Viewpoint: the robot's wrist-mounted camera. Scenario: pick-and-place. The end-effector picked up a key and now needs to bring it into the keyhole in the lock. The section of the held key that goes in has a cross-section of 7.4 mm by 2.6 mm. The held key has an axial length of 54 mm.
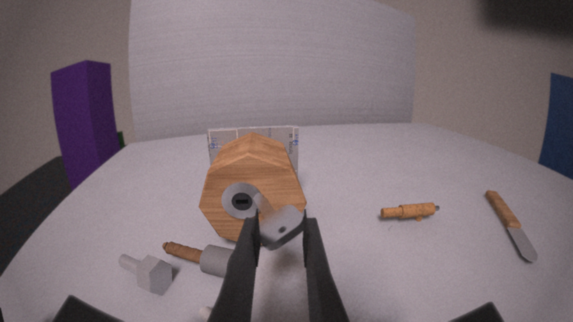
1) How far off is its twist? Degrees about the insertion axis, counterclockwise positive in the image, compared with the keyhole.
+28

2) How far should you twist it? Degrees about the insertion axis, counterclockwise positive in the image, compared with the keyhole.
-28

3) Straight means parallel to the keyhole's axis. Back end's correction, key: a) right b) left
b

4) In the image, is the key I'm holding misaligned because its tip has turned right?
No

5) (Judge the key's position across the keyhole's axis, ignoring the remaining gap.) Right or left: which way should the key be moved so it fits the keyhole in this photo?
left

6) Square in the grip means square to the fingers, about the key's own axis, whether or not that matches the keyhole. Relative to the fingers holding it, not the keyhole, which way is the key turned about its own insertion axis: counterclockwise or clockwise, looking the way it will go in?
Counterclockwise

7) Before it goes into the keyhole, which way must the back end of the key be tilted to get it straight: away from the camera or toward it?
The back end must be tilted 12° away from the camera.

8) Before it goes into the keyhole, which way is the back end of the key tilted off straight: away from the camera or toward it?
The back end is tilted 12° toward the camera.

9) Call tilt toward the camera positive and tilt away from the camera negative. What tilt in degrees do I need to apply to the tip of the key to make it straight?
+12°

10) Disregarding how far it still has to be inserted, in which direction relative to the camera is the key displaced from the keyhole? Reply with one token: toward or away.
toward
